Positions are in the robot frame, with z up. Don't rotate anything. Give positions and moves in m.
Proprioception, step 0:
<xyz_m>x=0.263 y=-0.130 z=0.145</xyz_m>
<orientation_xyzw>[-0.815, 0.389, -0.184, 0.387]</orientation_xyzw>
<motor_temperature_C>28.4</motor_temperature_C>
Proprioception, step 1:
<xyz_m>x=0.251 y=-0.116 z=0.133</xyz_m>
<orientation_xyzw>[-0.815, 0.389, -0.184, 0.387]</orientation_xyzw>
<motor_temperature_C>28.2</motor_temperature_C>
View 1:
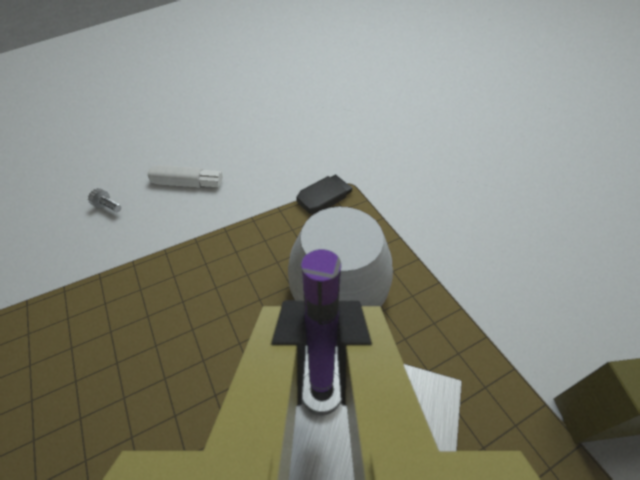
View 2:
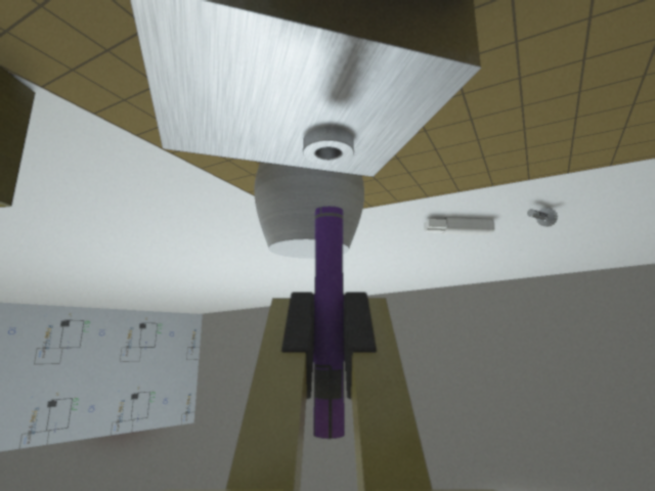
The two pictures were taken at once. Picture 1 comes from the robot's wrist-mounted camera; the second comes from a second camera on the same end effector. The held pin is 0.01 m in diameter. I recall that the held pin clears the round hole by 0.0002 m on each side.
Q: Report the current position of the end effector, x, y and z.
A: x=0.251 y=-0.116 z=0.133
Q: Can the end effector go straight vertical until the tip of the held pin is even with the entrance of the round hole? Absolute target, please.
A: x=0.251 y=-0.116 z=0.109
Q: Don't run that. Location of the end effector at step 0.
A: x=0.263 y=-0.130 z=0.145
